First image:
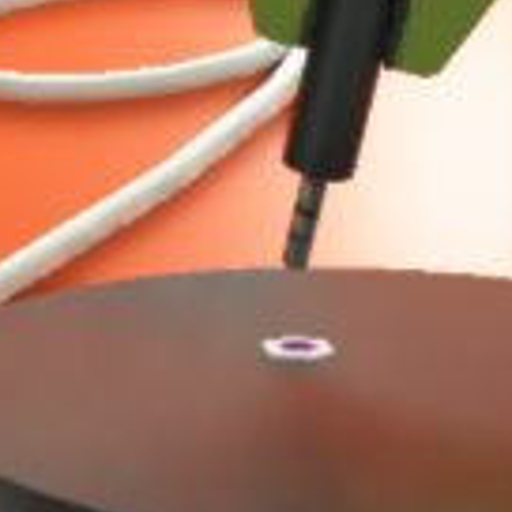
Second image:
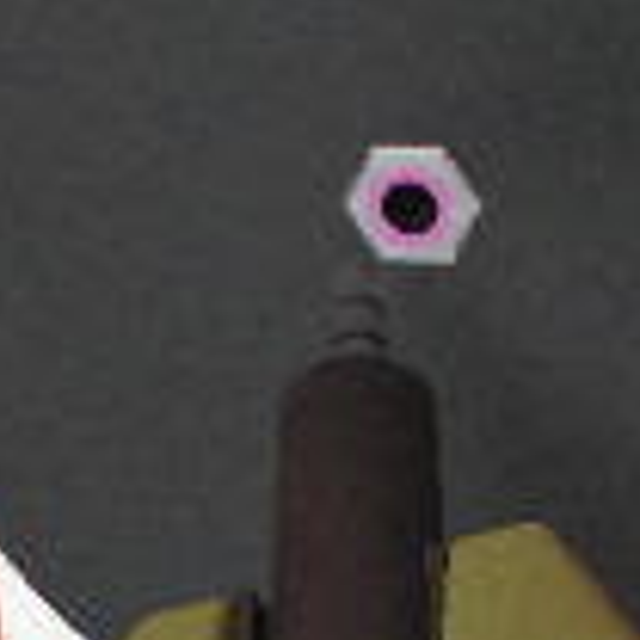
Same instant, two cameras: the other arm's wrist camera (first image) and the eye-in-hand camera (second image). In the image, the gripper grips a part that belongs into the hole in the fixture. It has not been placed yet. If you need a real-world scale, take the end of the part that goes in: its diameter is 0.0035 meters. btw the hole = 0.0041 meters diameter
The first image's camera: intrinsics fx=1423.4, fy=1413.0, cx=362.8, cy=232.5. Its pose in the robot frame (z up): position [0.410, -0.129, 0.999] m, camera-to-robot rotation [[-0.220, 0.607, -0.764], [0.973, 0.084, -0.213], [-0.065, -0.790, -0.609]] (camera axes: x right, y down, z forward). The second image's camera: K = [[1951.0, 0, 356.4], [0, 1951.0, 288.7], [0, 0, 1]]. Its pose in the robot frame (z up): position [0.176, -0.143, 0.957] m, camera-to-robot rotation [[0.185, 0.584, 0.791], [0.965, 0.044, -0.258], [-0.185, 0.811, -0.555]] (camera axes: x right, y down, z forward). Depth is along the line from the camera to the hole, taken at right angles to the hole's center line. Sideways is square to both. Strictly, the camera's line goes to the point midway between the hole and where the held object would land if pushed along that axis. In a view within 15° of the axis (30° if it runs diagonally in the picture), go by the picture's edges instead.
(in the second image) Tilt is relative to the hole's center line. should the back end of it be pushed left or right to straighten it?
left

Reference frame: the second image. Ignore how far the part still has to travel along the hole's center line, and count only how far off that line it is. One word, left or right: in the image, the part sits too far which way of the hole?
left

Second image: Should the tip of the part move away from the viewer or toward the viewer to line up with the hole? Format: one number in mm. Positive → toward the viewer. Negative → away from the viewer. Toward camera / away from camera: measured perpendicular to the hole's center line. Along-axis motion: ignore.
0.7
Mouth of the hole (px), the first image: (298, 346)
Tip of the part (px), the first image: (293, 265)
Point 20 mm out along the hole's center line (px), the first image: (304, 194)
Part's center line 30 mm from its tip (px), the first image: (347, 45)
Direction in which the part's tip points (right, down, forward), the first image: [-0.23, 0.89, 0.39]
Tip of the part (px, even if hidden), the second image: (358, 278)
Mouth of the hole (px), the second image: (410, 208)
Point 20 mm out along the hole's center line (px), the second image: (335, 342)
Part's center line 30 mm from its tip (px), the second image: (358, 612)
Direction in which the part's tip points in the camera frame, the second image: [0.00, -0.59, 0.81]
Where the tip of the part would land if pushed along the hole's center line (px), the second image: (396, 210)
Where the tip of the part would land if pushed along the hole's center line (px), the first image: (290, 346)

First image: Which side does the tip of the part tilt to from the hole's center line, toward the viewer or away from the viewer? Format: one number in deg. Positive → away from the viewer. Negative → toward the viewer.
13

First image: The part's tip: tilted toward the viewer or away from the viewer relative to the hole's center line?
Away
